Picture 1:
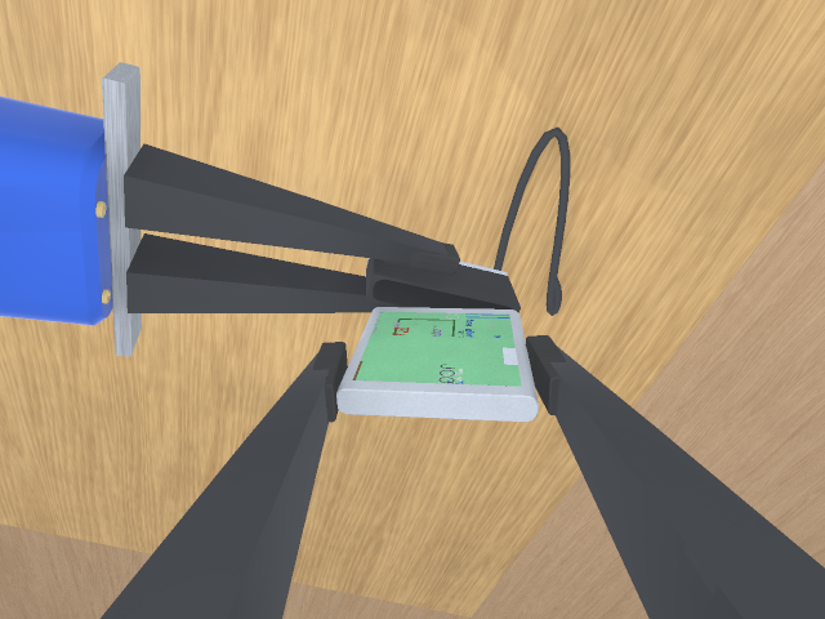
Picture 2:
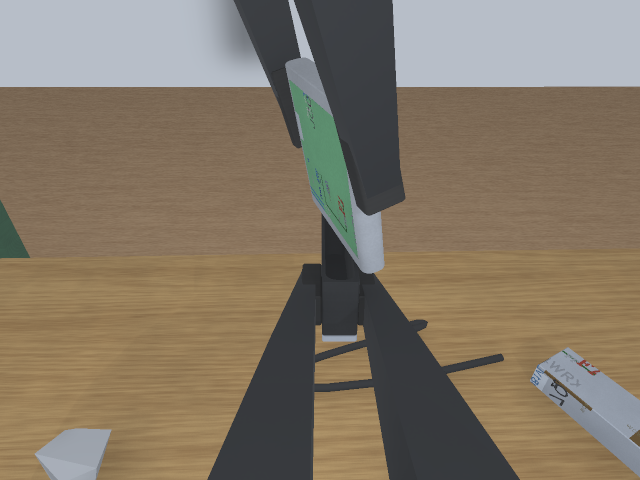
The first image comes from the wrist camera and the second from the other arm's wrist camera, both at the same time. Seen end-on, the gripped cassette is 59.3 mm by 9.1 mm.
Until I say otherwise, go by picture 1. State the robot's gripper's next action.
Swing the gripped cassette's rear end 7 degrees right and 15 degrees farther from the camera, pivoting on its leading end. Roll it 19 degrees clockwise, as seen from its rear end. Move the gripped cassette 1.3 mm right and 2.3 mm closer to the camera. Then slide it straight in.
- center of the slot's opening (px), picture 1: [445, 303]
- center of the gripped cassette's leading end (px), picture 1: [444, 318]
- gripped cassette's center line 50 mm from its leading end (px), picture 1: [436, 386]
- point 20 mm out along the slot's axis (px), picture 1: [451, 335]
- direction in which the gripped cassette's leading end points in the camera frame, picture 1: [0.11, -0.41, 0.91]
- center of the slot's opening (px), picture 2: [337, 241]
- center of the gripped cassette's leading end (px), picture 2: [344, 227]
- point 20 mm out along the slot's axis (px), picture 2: [338, 196]
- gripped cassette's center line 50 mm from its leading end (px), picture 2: [326, 110]
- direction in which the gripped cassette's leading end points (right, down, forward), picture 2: [0.16, 0.76, 0.63]
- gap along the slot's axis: 6.2 mm
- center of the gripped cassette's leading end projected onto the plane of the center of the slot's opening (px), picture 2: [343, 241]
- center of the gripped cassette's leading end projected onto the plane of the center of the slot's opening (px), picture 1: [442, 308]
